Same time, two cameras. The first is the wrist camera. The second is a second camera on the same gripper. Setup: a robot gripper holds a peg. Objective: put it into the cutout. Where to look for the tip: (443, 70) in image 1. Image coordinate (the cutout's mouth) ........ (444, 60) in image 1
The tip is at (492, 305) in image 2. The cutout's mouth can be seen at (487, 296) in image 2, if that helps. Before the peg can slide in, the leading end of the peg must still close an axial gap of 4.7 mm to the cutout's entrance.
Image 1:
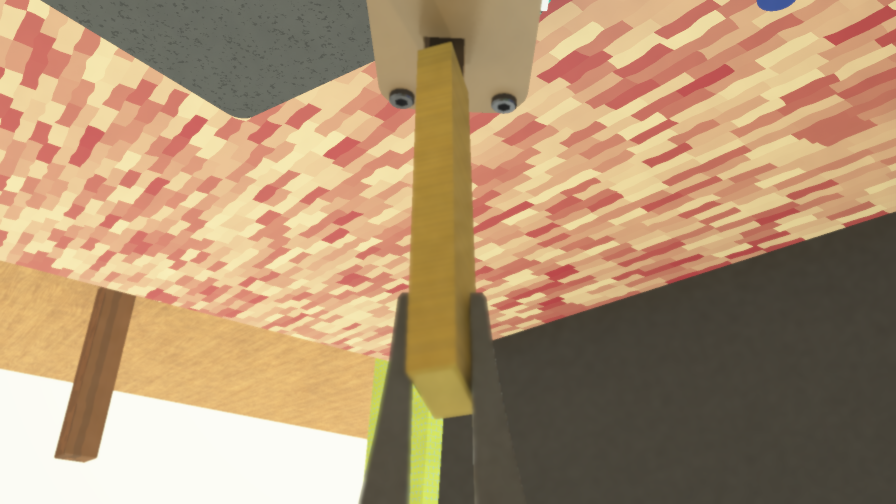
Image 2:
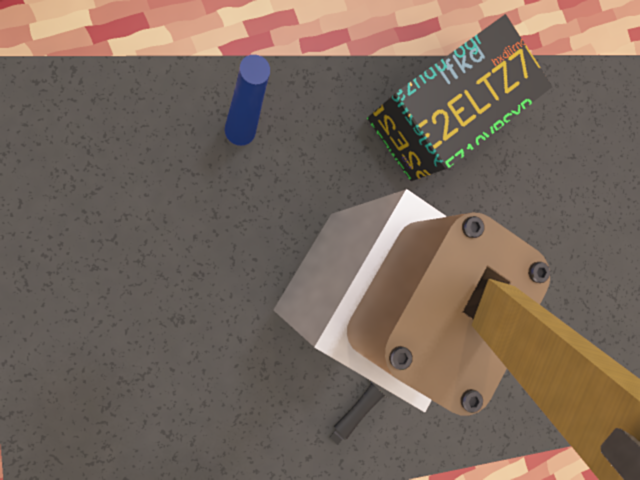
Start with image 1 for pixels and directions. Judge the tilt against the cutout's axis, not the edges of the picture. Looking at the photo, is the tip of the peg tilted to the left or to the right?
To the left.

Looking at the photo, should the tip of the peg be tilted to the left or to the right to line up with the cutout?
To the right.
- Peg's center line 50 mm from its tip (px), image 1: (444, 236)

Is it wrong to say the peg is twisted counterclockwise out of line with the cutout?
No
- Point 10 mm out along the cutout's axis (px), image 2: (507, 300)

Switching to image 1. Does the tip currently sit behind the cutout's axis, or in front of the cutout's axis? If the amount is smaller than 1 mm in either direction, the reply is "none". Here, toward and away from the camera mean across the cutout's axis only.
In front

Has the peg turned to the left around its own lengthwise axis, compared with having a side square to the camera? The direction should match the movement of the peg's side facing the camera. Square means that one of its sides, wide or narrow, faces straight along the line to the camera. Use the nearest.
Yes
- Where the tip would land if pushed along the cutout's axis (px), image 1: (445, 53)
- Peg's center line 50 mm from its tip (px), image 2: (590, 398)
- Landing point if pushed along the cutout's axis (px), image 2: (483, 303)
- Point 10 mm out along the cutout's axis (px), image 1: (441, 97)
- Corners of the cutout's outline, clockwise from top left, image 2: (487, 266), (510, 281), (486, 327), (462, 312)

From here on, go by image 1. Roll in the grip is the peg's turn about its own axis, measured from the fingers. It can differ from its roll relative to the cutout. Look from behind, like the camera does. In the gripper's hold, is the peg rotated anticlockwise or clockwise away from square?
It's rotated anticlockwise by 17 degrees.
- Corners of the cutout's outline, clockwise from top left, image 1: (424, 37), (464, 39), (463, 81), (426, 79)

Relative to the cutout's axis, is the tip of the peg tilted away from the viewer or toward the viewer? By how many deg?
Away, 18 degrees

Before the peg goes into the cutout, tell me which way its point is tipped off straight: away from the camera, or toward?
Away

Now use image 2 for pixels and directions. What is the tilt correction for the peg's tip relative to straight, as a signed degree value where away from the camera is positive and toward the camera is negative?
-10°

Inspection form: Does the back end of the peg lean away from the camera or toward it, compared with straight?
The back end leans 10° toward the camera.
